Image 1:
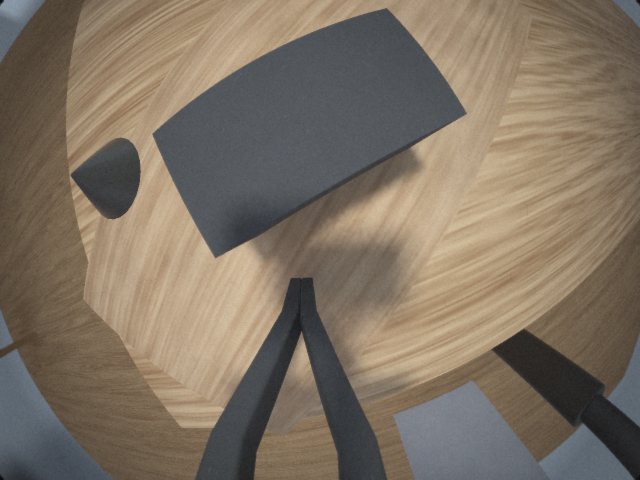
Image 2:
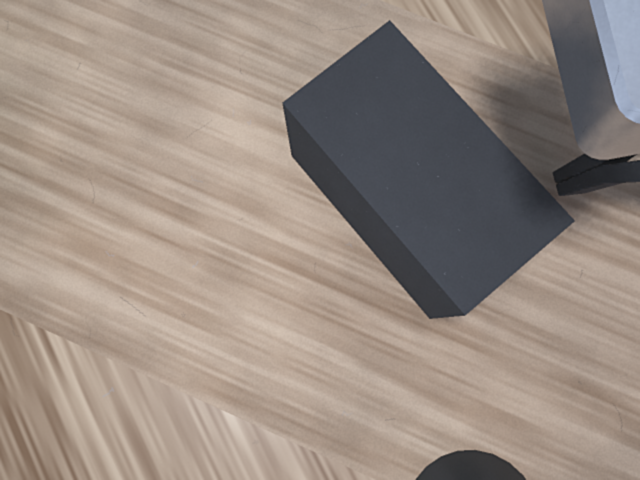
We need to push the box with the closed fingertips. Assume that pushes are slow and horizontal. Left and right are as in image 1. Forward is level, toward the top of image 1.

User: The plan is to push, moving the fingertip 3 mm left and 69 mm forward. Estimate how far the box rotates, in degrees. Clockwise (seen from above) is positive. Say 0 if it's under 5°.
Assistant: 27

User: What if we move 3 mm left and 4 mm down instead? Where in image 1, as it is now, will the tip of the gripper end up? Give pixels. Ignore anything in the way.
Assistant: [297, 287]

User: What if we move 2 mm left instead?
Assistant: [299, 289]

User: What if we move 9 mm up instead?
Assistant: [301, 295]

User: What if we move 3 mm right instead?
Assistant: [308, 290]
